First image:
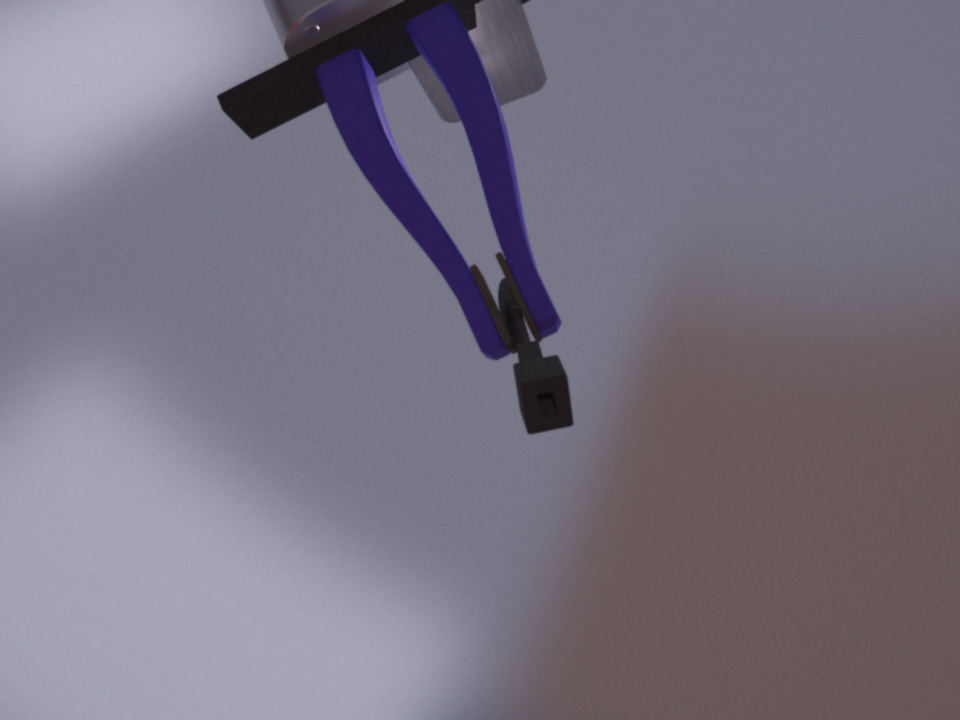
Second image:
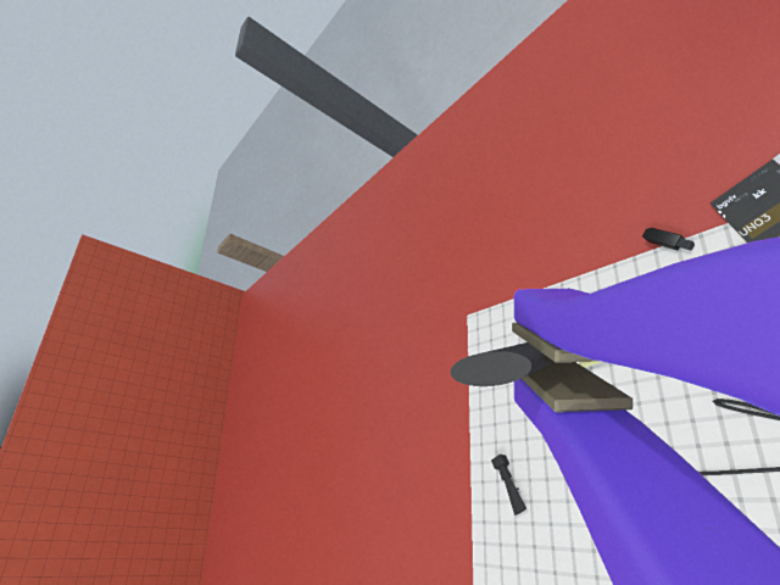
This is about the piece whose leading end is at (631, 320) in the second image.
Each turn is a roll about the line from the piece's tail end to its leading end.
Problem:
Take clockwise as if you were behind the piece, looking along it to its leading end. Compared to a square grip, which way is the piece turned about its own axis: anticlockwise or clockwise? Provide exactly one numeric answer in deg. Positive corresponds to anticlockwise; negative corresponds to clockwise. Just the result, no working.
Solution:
16
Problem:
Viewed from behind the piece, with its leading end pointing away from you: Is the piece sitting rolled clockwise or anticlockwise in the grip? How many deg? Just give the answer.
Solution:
16° anticlockwise
